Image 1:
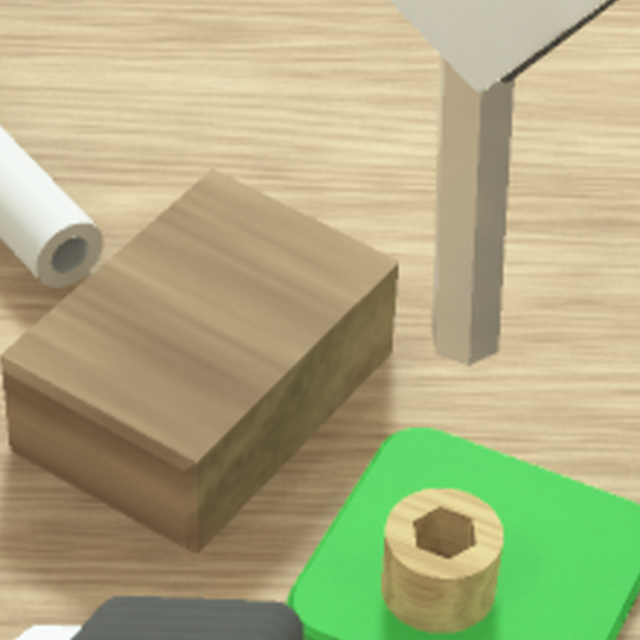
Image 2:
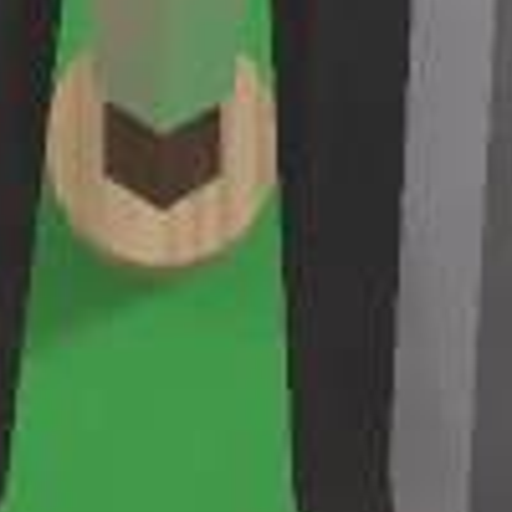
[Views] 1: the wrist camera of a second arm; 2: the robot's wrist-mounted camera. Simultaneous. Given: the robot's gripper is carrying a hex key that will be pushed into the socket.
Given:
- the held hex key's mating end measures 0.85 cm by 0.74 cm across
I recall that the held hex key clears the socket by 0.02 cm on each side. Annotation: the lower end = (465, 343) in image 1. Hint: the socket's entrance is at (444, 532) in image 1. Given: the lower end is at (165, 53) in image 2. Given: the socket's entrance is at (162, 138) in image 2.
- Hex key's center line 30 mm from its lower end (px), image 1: (473, 139)
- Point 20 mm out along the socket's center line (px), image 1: (456, 425)
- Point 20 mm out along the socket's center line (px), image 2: (164, 93)
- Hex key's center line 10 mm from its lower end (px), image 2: (166, 11)
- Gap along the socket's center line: 33.9 mm
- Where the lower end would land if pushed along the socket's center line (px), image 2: (162, 136)
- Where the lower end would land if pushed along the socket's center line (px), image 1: (443, 532)

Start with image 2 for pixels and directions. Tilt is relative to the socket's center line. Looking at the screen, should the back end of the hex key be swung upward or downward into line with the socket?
downward

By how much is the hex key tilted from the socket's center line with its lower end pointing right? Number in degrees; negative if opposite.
0

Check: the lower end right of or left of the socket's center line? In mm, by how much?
0.0 mm

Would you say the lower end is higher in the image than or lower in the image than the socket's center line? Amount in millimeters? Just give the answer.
Higher, 0.1 mm
